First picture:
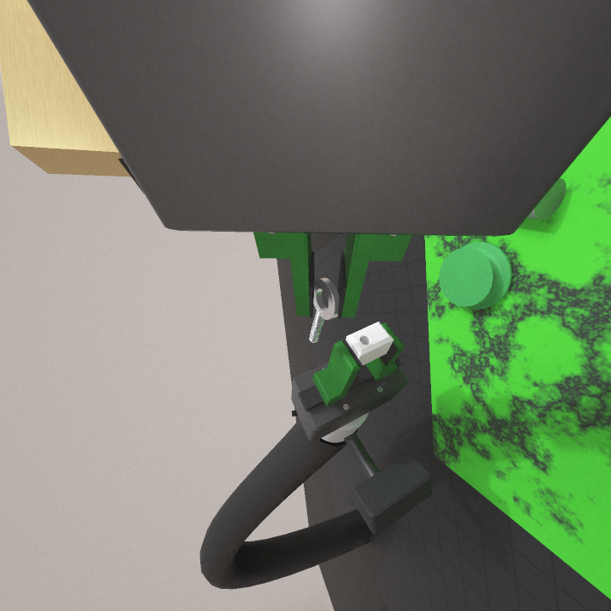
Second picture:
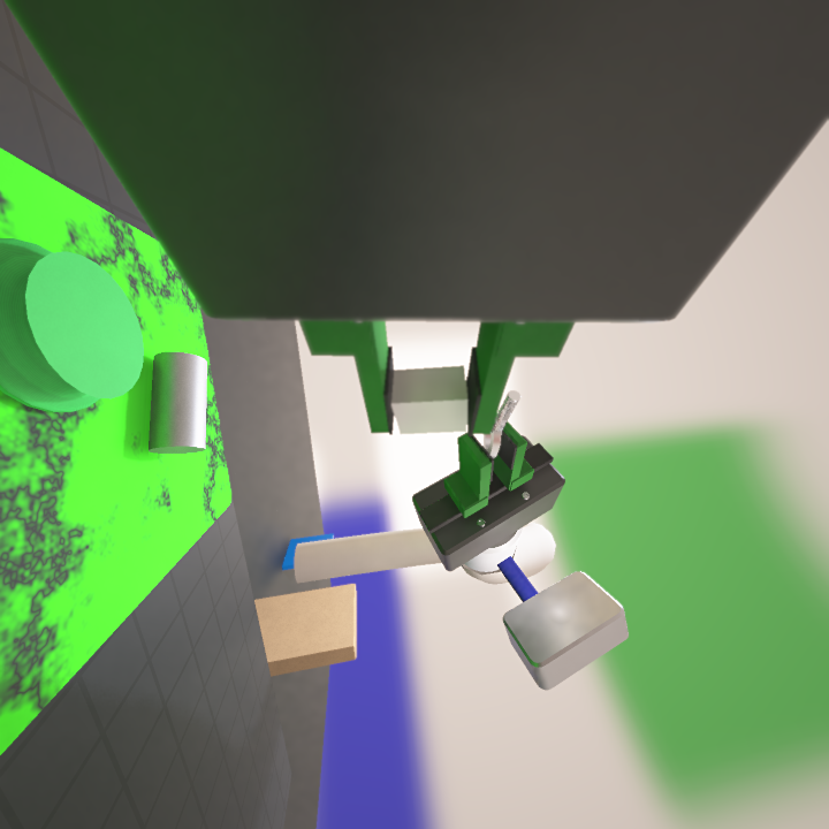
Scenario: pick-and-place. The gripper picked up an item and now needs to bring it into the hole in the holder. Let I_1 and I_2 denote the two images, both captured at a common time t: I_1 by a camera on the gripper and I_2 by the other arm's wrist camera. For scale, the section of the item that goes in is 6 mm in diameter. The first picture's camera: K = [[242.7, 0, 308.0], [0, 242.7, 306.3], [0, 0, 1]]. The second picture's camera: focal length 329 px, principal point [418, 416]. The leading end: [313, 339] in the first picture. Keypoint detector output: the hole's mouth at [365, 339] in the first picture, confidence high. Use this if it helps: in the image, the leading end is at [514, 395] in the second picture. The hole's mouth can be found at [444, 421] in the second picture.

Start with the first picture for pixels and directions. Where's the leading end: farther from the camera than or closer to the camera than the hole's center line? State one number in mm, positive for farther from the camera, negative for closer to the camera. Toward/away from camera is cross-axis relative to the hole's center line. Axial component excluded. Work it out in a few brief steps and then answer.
The first picture: leading end at [313, 339], hole at [365, 339]
The second picture: leading end at [514, 395], hole at [444, 421]
Let g be the gap along the axis, d the offset away from the first picture's camera, and s the offset to the right in the first picture
s ≈ -32.0 mm
In the first picture it looks -10.7 mm out along the axis: 0.52 g + 0.84 d + 0.16 s = -10.7
In the second picture it looks -9.0 mm out along the axis: 0.57 g - 0.65 d + 0.5 s = -9.0
Solving: g = 2.8 mm, d = -8.4 mm
So: -8.4
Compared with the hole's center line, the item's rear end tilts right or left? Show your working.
Leading end at [313, 339]
30 mm back along its center line: [322, 306]
If it were straight, that would be at [313, 311]
The difference has a component of 7.4 px right
At about 1.85 px/mm, that's 7.4 / 1.85 = 4.0 mm
Its rear end leans asin(4.0 / 30) = 8° that way, so its leading end points left
So: Right
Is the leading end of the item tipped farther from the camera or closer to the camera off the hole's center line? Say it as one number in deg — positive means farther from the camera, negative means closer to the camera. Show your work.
Leading end at [313, 339]
30 mm back along its center line: [322, 306]
If it were straight, that would be at [313, 311]
The difference has a component of 6.4 px farther from the camera
At about 1.51 px/mm, that's 6.4 / 1.51 = 4.2 mm
Its rear end leans asin(4.2 / 30) = 8° that way, so its leading end points closer to the camera
So: -8
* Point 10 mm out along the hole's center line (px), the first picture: [368, 331]
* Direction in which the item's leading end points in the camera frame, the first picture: [-0.15, 0.68, 0.72]
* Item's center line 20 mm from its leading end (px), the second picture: [500, 420]
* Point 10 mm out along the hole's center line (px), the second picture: [445, 434]
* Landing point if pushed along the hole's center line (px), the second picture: [515, 390]
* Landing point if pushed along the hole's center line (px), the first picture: [313, 341]
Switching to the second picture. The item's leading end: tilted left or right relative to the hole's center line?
Right
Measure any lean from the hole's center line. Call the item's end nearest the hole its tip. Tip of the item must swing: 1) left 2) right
1
